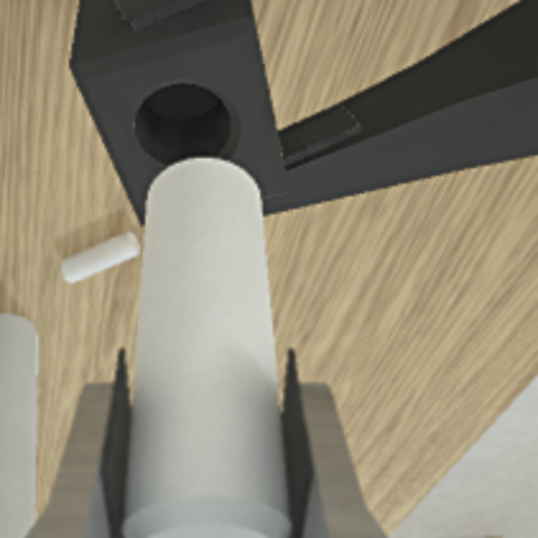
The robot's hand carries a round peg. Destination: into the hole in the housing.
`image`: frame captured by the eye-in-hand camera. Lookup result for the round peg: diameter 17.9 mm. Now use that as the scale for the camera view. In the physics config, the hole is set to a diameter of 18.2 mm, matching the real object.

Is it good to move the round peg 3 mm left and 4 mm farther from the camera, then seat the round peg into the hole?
Not yet. Swing the round peg's back end 2 degrees right, pivoting on its leading end. Then make that move, and push it straight in.
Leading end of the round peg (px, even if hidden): (203, 196)
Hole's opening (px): (183, 132)
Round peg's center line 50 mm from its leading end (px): (206, 487)
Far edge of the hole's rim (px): (185, 172)
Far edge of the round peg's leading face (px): (205, 229)
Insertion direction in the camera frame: [-0.04, -0.77, 0.63]
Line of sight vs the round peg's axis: 40 degrees
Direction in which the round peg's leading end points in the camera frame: [-0.01, -0.77, 0.63]
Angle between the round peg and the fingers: 11 degrees
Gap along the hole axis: 24 mm
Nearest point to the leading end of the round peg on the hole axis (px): (186, 217)
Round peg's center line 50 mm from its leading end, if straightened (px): (222, 486)
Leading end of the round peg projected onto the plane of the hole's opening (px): (198, 113)
